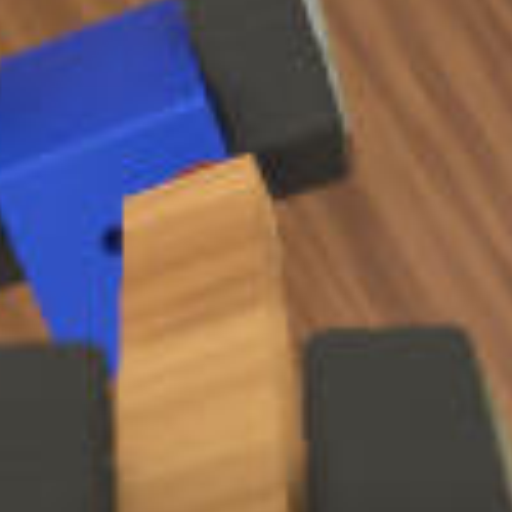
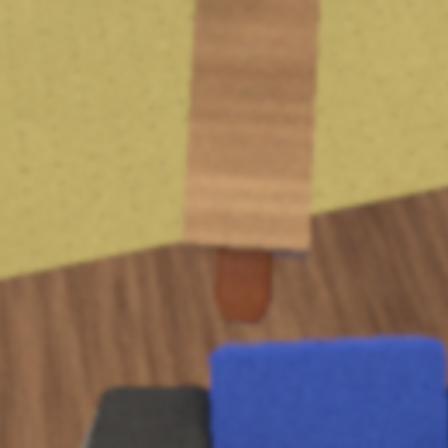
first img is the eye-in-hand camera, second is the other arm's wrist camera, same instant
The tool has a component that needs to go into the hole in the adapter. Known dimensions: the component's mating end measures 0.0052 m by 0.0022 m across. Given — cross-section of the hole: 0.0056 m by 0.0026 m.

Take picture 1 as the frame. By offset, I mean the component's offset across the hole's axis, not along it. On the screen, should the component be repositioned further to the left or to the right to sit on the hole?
It should be repositioned further to the left.

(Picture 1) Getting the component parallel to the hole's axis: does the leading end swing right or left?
left

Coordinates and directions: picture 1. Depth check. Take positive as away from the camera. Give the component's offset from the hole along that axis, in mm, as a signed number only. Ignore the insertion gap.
-5.3

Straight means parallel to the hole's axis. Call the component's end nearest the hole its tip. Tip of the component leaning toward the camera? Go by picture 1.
Yes

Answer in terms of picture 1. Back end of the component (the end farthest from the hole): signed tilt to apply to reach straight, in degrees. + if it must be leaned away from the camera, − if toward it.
-8°
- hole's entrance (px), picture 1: [132, 235]
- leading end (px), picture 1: [197, 171]
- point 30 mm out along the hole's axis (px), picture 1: [145, 356]
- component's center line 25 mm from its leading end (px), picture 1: [203, 309]
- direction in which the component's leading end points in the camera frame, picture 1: [-0.02, -0.49, 0.87]
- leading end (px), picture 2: [241, 321]
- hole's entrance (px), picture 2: [323, 342]
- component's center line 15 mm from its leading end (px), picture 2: [250, 156]
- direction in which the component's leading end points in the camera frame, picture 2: [-0.05, 1.00, -0.08]
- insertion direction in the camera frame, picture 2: [0.04, 1.00, 0.05]
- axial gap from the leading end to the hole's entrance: 2.2 mm
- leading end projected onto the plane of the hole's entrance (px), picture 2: [242, 346]
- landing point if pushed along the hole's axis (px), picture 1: [196, 164]
